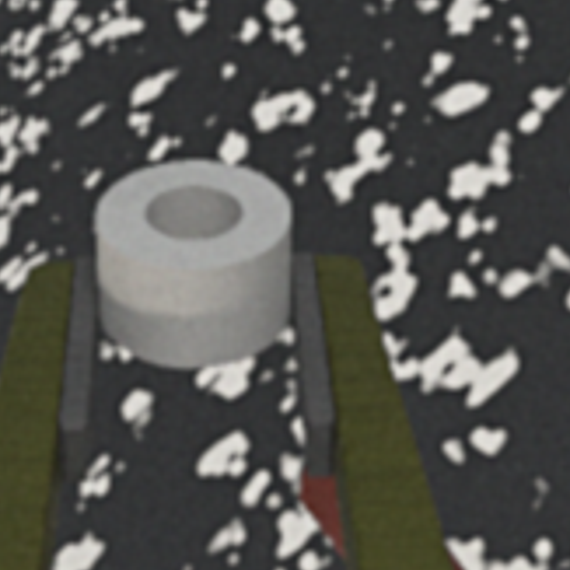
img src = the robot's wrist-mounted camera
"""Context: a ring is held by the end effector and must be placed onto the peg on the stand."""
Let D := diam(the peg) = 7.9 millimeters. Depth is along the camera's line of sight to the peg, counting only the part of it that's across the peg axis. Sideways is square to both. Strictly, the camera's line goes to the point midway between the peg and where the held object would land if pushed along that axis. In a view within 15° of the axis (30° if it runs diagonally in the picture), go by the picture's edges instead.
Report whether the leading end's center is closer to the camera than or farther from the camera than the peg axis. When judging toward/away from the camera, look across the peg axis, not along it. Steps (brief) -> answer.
Leading end at [195, 308], peg at [339, 476]
Gap along the axis ≈ 15.8 mm
Pushed straight on, it lands at [281, 421]
Its miss has a component of 79.2 px farther from the camera
Scale that way ≈ 8.3 px/mm
Offset = 79.2 / 8.3 = 9.5 mm
So: Farther
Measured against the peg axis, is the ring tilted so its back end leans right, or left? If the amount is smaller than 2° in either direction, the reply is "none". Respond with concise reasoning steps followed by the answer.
Leading end at [195, 308]
10 mm back along its center line: [193, 207]
If it were straight, that would be at [136, 232]
The difference has a component of 60.5 px right
At about 11.94 px/mm, that's 60.5 / 11.94 = 5.1 mm
Its back end leans asin(5.1 / 10) = 31° that way, so its leading end points left
So: Right
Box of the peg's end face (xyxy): [298, 435, 379, 519]
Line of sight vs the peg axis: 46°
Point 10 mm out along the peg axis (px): [283, 403]
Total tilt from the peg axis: 31°
